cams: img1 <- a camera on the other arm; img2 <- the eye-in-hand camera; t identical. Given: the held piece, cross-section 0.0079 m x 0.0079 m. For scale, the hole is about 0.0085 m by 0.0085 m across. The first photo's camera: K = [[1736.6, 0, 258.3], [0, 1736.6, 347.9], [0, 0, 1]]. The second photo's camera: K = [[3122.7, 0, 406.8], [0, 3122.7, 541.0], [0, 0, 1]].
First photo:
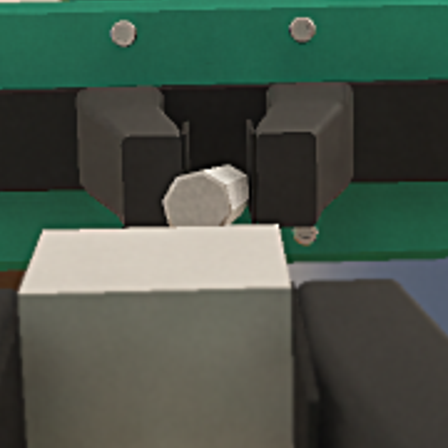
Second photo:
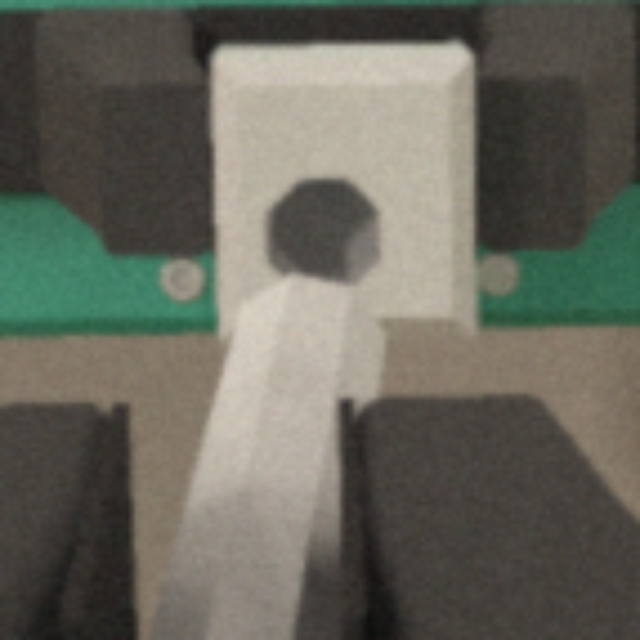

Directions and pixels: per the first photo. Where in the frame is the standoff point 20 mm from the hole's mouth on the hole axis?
[187, 309]

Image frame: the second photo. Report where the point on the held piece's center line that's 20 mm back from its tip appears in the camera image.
[282, 475]

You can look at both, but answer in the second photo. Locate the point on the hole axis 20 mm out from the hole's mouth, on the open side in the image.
[324, 268]

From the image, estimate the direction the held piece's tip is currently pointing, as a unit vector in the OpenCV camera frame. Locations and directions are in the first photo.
[-0.03, 0.12, -0.99]

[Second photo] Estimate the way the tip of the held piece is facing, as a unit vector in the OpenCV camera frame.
[0.03, -0.37, 0.93]

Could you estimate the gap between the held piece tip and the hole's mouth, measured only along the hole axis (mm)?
64.1

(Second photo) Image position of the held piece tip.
[308, 346]

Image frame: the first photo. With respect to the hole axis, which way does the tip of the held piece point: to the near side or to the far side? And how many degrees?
10° to the near side

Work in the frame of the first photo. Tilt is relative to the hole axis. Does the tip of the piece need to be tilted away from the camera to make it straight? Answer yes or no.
yes

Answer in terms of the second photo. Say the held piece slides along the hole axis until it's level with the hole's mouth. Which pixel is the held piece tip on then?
[311, 225]

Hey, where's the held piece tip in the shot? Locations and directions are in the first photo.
[197, 205]

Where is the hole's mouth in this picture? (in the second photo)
[324, 237]

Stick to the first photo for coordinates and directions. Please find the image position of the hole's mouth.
[185, 371]

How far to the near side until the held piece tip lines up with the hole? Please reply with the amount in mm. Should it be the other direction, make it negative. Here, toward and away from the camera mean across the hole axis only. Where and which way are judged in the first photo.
-1.0

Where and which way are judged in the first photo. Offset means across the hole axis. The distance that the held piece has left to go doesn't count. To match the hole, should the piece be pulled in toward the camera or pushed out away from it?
Pushed out

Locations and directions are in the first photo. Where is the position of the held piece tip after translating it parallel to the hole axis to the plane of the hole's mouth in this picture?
[196, 360]

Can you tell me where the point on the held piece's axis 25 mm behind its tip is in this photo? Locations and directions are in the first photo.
[210, 199]
